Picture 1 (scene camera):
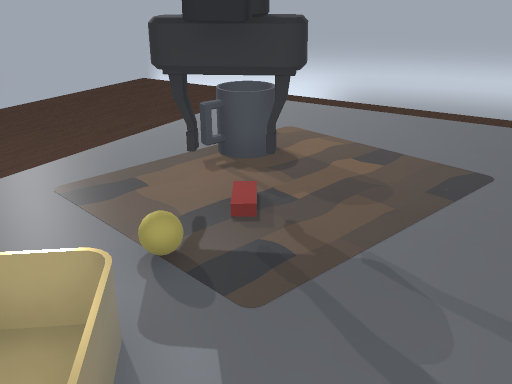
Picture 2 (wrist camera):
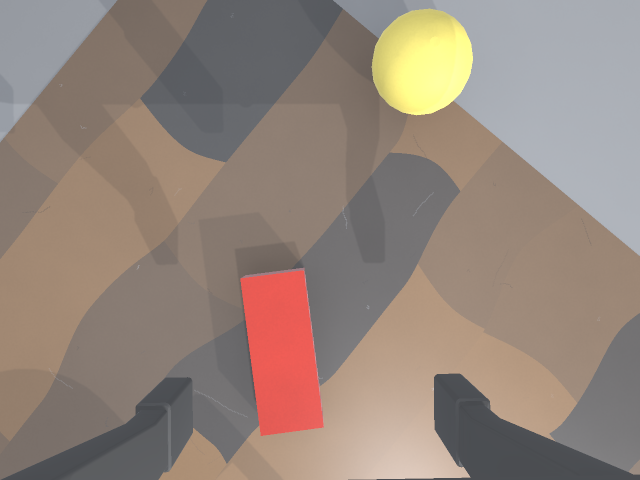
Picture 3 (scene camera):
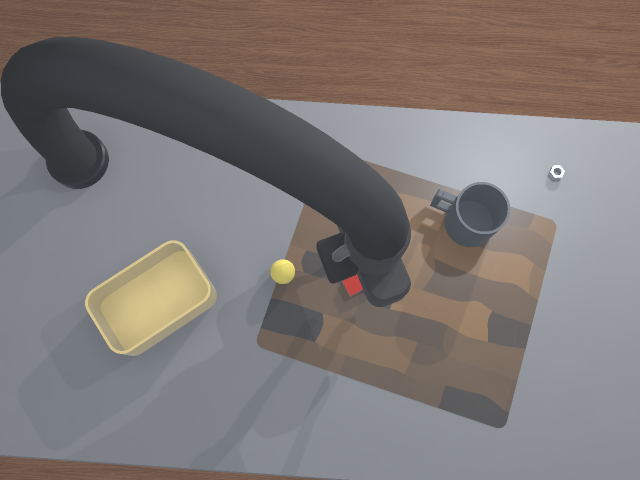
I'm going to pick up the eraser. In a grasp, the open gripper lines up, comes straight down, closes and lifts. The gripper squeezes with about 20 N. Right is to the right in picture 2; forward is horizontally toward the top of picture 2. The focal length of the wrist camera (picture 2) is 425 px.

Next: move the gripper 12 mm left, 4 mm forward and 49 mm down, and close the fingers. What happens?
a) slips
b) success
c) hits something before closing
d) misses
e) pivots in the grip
b

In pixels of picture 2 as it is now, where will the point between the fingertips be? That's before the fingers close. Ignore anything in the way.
[284, 344]

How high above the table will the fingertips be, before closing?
6 mm

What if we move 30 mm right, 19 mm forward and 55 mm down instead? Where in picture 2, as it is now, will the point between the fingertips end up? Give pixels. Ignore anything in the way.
[386, 304]

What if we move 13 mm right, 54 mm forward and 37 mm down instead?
[348, 217]
